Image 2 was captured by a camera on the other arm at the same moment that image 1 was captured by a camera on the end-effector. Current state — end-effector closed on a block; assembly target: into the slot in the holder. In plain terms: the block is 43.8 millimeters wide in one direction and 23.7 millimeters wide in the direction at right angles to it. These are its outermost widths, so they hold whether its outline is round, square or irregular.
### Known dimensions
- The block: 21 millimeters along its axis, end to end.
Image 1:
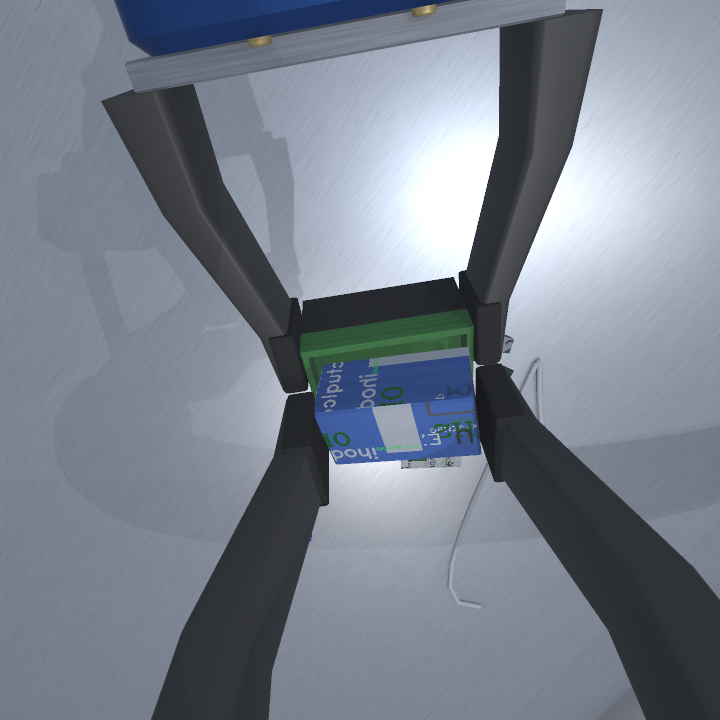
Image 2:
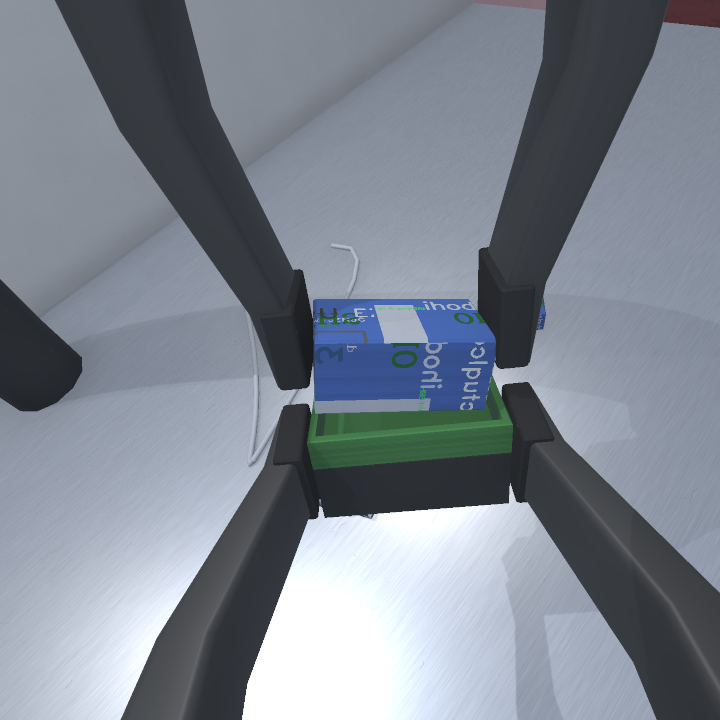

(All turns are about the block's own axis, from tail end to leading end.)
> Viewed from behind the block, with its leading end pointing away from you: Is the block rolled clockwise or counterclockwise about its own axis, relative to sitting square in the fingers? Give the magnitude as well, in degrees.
counterclockwise, 6.2°
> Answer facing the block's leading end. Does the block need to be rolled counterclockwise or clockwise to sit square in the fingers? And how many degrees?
counterclockwise, 6.2°
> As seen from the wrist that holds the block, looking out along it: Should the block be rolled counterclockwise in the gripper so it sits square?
no
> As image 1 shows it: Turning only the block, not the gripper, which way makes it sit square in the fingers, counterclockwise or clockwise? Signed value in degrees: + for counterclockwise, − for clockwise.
-6.2
